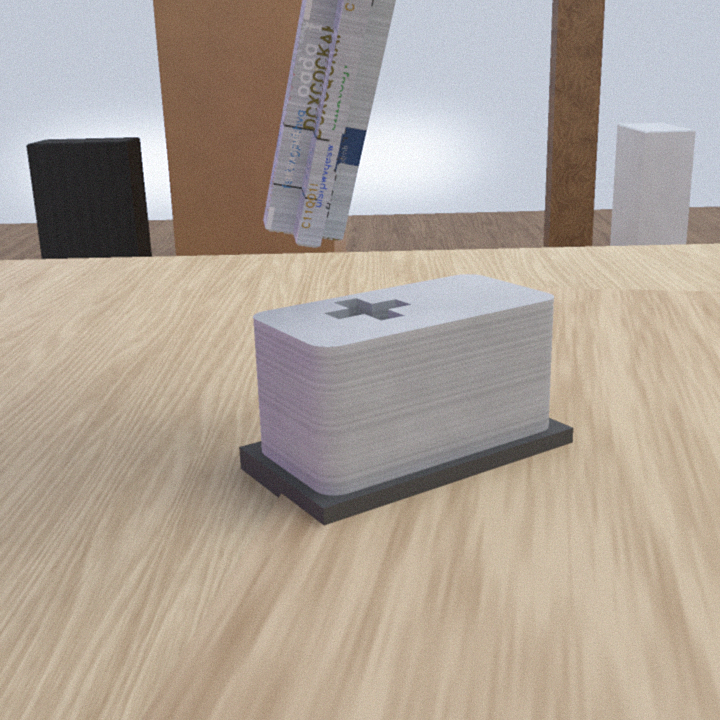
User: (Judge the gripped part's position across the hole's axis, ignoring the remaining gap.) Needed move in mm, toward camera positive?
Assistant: 33.4 mm

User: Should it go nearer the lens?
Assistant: Yes

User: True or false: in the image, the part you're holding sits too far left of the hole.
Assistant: True

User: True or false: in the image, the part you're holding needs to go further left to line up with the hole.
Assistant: False

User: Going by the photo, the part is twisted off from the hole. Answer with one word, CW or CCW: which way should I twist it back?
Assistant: CCW

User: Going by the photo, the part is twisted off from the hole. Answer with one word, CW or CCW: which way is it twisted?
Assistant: CW

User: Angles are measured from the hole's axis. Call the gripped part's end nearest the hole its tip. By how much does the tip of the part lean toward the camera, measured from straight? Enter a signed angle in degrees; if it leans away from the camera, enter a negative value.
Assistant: -10°

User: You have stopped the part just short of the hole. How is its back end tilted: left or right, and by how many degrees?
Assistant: Right, 14°
